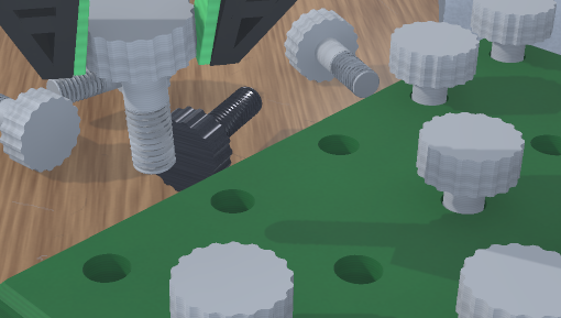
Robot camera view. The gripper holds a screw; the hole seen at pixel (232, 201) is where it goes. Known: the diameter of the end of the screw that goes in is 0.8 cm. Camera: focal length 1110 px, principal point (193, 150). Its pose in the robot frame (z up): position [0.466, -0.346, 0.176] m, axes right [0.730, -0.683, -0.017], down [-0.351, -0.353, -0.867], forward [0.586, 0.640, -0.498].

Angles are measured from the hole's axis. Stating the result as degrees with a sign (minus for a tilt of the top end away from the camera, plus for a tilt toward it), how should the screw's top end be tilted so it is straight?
-6°
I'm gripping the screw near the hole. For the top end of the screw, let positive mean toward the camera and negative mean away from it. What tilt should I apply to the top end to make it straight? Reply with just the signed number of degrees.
-6
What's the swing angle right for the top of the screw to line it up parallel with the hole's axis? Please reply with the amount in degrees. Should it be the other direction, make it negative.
4
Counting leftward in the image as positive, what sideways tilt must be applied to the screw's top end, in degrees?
-4°
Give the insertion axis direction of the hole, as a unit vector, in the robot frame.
[0.00, 0.00, -1.00]
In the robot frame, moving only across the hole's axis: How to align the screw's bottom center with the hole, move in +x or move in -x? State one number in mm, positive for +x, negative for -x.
18
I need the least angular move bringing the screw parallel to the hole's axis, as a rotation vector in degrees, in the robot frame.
[-2, 6, 0]
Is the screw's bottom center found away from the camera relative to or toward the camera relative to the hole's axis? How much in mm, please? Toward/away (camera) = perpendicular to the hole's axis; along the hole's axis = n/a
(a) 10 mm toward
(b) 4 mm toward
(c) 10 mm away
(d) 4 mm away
a
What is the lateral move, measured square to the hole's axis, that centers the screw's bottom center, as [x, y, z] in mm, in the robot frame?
[17.7, -2.2, 0.0]
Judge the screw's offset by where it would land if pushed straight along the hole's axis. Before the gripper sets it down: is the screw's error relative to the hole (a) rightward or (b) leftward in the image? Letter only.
b
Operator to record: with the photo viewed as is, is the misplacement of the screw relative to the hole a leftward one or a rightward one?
Leftward
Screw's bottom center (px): (154, 162)
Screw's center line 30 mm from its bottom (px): (136, 15)
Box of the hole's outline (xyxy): [210, 189, 255, 213]
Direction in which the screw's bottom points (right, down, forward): [0.08, 0.81, 0.58]
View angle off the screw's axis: 54°
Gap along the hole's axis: 15 mm
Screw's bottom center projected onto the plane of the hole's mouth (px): (157, 232)
